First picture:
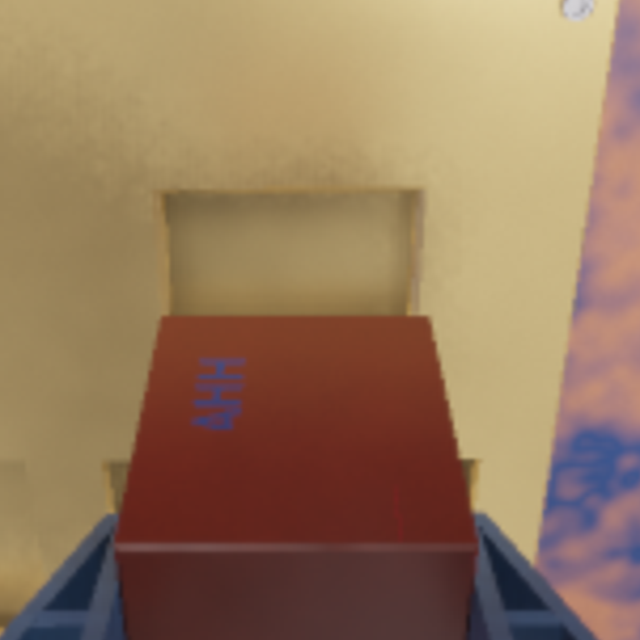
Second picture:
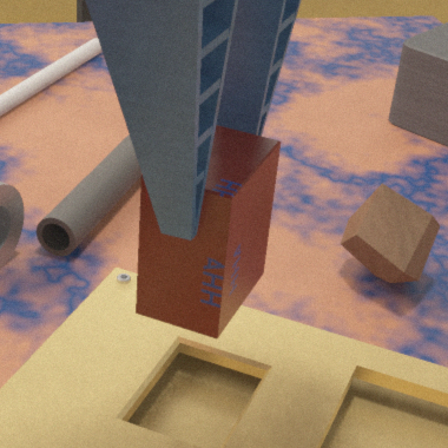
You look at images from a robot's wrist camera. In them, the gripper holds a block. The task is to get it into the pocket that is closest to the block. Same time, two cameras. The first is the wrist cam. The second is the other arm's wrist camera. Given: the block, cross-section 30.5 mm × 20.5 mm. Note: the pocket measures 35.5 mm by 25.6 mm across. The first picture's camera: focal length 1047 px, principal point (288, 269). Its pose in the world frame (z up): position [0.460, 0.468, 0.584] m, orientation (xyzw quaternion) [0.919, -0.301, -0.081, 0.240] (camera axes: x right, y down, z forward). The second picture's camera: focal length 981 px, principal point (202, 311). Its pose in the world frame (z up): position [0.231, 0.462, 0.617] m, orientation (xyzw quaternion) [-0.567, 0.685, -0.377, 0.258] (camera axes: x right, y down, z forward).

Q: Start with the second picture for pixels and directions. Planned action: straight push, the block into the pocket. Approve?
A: Yes. It's lined up and straight, so slide it straight in.

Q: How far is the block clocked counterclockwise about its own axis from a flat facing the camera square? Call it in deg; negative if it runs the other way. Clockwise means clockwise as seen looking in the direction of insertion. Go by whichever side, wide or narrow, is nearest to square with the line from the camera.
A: -20.1
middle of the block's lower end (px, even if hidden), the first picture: (295, 387)
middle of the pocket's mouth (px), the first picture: (289, 275)
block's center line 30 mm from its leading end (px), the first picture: (296, 575)
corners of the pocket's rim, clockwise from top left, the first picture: (159, 196), (418, 195), (408, 349), (171, 349)
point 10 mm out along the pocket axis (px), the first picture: (289, 312)
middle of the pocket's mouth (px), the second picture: (197, 391)
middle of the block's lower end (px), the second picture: (201, 294)
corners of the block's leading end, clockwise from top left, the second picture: (189, 254), (261, 275), (216, 338), (138, 314)
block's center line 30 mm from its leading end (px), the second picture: (211, 183)
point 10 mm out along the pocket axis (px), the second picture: (200, 360)
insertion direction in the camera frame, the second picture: [-0.07, 0.81, 0.58]
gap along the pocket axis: 29.3 mm
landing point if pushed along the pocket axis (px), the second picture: (193, 387)
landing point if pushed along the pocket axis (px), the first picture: (295, 266)

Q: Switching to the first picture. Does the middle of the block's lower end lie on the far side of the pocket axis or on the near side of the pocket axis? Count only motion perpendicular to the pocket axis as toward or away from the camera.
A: near side

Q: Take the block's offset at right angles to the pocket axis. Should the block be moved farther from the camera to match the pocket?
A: Yes
